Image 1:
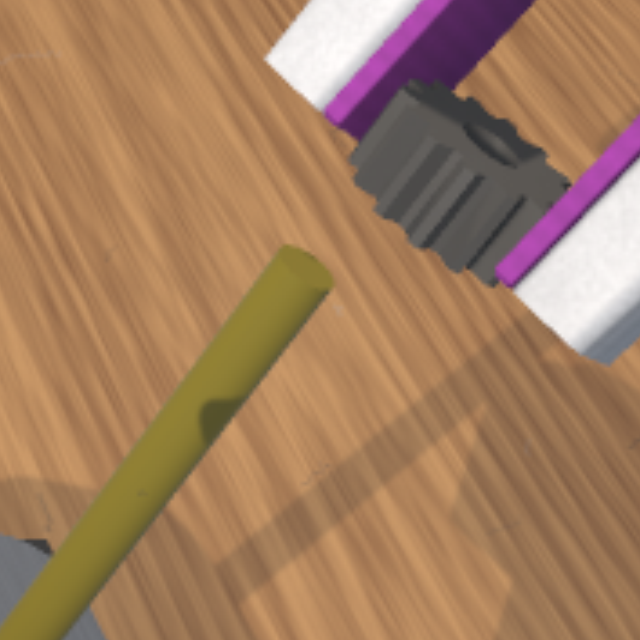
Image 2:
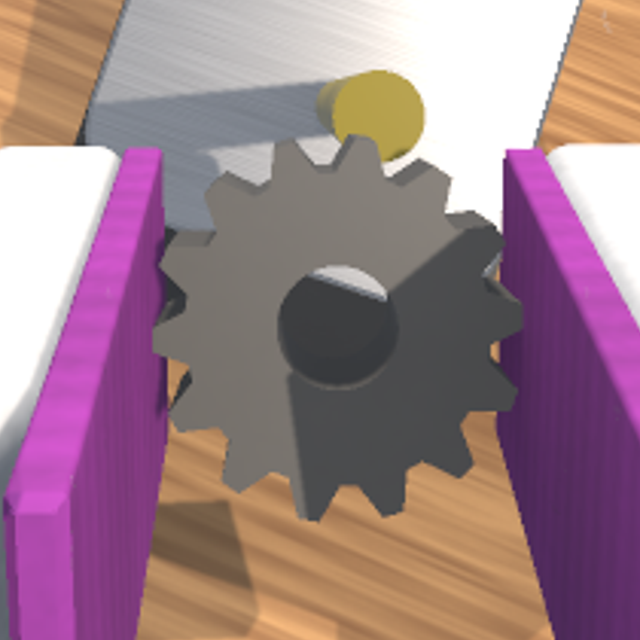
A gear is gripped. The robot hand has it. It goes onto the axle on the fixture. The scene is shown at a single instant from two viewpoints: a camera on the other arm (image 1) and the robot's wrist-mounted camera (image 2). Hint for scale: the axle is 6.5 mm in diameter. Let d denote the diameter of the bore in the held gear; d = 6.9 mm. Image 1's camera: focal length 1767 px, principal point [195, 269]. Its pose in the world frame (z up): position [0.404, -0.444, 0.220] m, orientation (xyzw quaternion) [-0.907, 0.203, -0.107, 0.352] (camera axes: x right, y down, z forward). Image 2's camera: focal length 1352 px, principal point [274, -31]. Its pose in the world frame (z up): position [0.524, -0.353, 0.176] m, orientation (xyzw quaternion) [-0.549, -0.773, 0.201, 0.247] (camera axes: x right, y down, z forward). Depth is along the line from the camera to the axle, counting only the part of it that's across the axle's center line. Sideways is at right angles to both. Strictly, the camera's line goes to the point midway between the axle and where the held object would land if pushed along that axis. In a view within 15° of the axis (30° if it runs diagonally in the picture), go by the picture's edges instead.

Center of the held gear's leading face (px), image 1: [436, 216]
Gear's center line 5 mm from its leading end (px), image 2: [335, 315]
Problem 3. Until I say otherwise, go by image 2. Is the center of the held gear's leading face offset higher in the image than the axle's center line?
No
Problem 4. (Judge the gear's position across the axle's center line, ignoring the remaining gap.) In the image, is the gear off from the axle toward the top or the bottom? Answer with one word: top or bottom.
bottom
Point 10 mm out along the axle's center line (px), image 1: [365, 190]
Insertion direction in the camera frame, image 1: [-0.52, 0.73, 0.43]
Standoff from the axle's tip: 9 mm
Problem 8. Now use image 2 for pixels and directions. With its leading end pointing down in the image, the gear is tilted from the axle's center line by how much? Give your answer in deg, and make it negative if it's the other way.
0
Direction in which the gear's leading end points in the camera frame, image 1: [-0.52, 0.73, 0.43]
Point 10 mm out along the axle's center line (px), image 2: [389, 119]
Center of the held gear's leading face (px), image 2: [332, 302]
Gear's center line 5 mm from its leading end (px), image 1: [465, 178]
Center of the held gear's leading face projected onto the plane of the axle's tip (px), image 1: [386, 279]
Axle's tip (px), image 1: [307, 267]
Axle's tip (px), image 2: [379, 116]
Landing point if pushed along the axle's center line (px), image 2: [328, 282]
